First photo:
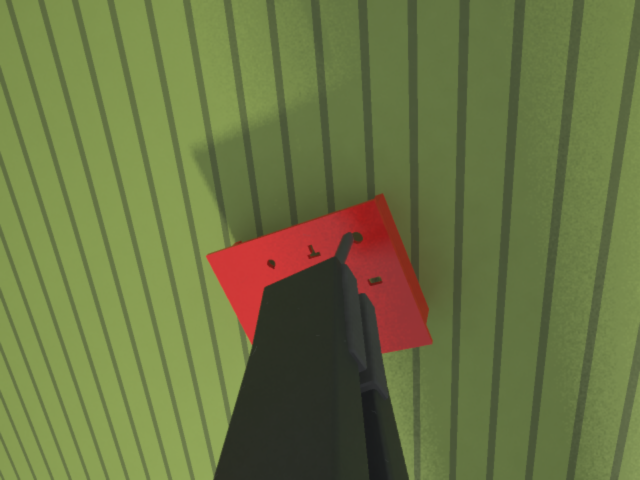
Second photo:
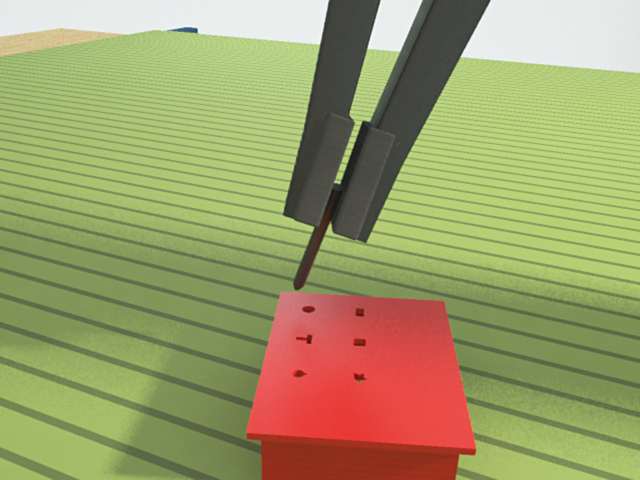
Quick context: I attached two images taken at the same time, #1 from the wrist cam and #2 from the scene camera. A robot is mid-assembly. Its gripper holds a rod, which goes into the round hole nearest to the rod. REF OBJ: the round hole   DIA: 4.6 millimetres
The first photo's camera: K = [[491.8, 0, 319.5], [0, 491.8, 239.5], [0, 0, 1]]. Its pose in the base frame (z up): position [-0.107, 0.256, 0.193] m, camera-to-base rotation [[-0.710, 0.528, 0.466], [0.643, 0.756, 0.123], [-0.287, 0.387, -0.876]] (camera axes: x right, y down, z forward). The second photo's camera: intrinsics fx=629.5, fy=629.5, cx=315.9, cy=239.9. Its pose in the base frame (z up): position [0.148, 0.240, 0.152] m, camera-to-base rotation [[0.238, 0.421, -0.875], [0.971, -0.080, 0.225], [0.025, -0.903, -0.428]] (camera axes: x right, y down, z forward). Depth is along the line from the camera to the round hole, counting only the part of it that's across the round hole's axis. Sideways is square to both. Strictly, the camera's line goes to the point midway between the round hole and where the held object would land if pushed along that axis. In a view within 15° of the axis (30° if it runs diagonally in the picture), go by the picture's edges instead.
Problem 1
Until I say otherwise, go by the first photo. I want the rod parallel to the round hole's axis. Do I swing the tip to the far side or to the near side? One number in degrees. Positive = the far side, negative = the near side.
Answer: 19
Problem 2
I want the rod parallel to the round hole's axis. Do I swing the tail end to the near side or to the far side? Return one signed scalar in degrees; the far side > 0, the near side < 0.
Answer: -19
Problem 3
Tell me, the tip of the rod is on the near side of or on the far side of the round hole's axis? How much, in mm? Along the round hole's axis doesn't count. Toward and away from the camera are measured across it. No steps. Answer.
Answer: 3.6 mm to the near side
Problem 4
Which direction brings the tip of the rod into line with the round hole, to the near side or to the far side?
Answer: far side
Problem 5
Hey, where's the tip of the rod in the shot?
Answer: [349, 233]
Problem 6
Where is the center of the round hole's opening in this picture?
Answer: [356, 237]
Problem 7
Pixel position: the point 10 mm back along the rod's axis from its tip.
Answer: [341, 254]
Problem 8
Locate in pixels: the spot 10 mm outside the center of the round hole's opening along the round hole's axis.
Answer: [350, 249]
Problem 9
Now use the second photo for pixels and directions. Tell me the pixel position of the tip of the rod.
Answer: [296, 288]
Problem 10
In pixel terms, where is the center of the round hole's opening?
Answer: [308, 309]
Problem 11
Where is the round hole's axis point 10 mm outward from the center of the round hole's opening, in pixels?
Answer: [309, 284]
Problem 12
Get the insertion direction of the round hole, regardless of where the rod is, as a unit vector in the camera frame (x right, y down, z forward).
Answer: [-0.02, 0.90, 0.43]
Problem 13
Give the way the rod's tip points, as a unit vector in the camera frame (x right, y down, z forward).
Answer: [-0.30, 0.76, 0.58]
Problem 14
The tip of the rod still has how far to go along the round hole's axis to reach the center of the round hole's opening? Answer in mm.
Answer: 7.3 mm
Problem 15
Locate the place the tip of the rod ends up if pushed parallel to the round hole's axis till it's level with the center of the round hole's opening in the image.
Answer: [296, 306]
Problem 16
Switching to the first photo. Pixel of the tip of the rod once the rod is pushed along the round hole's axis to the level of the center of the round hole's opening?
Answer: [354, 226]
